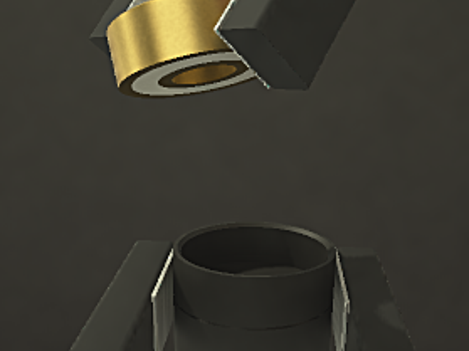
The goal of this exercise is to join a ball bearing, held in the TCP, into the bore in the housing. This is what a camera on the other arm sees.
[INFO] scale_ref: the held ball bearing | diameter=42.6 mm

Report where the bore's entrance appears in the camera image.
(255,245)

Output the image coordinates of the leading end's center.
(204,75)

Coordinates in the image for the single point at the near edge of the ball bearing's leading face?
(193,53)

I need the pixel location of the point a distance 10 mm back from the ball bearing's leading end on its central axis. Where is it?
(196,35)

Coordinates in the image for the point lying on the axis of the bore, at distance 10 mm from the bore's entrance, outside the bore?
(255,213)

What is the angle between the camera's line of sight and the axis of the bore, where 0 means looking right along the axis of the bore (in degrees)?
70°

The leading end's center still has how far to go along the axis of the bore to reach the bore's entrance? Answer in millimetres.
50.1 mm

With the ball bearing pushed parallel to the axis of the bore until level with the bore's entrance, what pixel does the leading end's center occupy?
(204,262)

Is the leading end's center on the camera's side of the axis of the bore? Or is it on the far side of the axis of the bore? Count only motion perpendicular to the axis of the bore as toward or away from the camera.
camera's side

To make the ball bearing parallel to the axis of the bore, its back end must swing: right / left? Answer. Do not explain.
right

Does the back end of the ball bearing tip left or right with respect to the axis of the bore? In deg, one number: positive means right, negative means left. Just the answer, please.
-13

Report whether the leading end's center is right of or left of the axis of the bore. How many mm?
left, 14.3 mm

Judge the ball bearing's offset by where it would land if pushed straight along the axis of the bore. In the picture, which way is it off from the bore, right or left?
left

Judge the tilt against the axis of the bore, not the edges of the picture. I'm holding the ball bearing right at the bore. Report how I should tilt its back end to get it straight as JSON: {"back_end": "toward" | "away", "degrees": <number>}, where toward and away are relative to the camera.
{"back_end": "toward", "degrees": 17}

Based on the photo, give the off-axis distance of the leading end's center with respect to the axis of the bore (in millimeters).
19.8 mm
